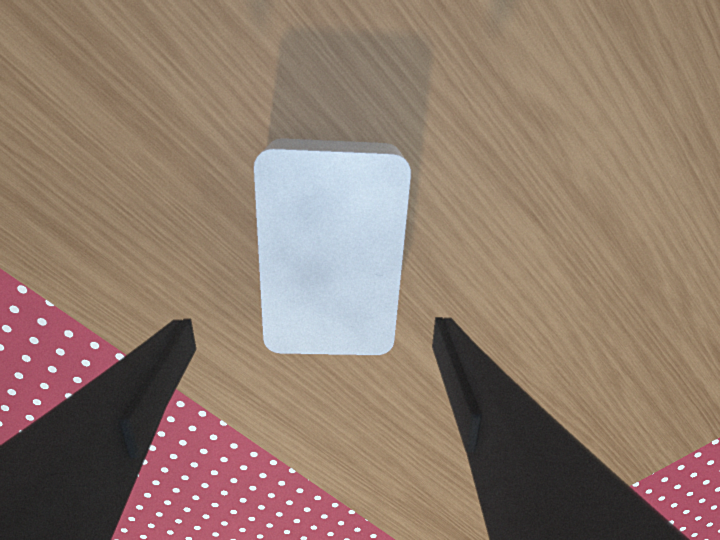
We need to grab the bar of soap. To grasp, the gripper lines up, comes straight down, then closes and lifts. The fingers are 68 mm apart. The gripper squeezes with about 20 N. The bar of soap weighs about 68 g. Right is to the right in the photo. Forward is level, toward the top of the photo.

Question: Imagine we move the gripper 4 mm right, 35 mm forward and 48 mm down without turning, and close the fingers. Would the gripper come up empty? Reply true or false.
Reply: false

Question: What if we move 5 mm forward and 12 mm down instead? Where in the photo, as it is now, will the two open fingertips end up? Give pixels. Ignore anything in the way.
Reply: [205, 297] and [427, 296]

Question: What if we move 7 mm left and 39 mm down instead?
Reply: [208, 274] and [394, 273]

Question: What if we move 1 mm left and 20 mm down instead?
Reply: [210, 298] and [418, 298]

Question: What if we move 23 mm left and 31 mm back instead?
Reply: [137, 419] and [355, 416]

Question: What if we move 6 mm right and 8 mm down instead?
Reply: [223, 318] and [447, 316]

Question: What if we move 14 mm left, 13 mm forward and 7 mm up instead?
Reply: [122, 307] and [388, 306]

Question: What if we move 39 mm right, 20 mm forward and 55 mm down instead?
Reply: [332, 206] and [508, 206]
